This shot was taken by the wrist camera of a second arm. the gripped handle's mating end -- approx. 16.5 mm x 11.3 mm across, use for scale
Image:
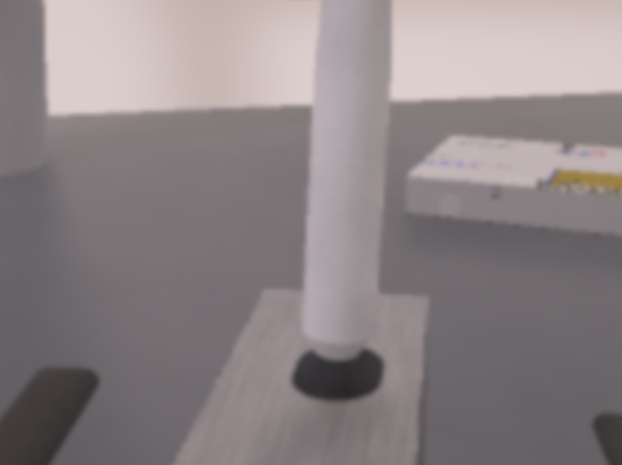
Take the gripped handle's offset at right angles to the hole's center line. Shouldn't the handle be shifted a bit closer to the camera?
No

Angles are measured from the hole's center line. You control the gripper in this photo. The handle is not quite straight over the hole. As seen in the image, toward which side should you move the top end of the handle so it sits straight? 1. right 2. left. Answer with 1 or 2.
2

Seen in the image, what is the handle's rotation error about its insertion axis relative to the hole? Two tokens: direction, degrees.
anticlockwise 9.5

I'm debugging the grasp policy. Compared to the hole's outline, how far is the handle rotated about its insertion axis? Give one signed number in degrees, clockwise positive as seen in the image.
-9.5°

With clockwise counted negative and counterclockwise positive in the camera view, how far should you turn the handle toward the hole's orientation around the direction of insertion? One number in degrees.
-9.5°

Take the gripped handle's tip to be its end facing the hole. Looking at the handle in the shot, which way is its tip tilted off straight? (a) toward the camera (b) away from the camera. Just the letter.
a

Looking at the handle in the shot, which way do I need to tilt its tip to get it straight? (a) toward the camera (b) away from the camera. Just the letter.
b
